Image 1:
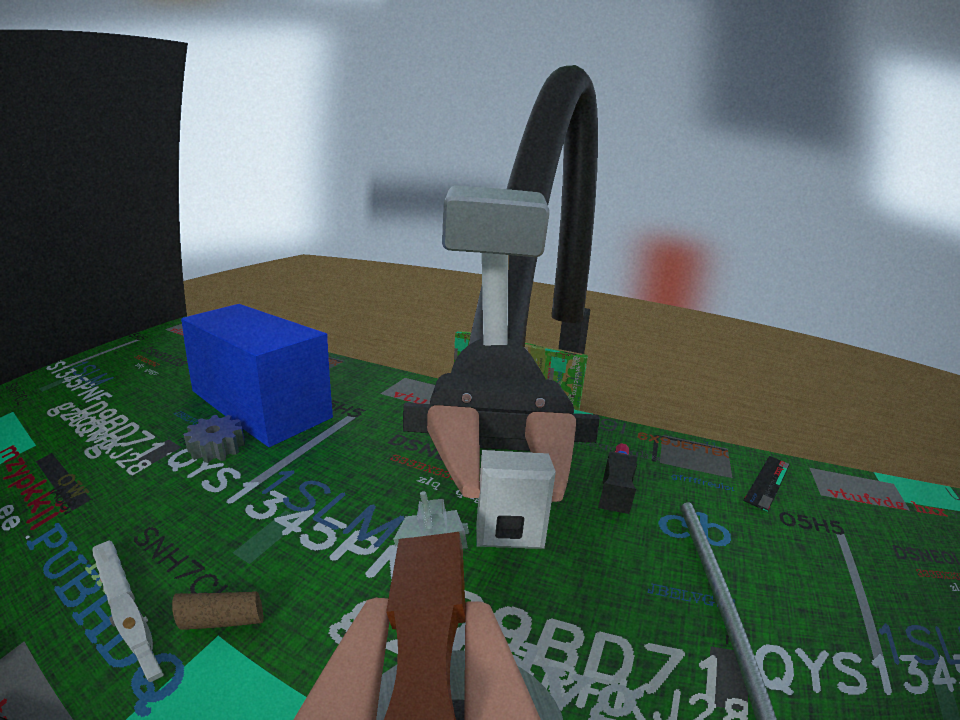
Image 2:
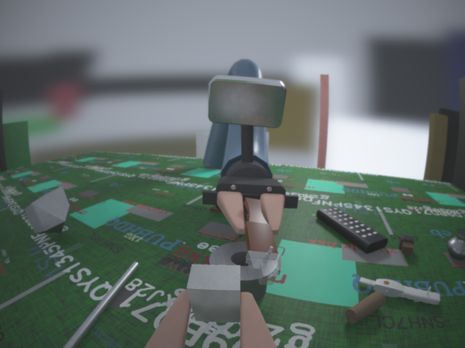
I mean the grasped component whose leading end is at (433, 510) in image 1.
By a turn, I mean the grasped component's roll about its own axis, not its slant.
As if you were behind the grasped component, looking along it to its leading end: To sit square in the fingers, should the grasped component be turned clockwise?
Yes

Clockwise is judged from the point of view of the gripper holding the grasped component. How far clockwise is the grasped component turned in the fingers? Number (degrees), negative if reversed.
-9

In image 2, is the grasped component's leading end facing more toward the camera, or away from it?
Toward

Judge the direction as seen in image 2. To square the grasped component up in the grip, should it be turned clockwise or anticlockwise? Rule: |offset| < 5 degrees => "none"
Anticlockwise
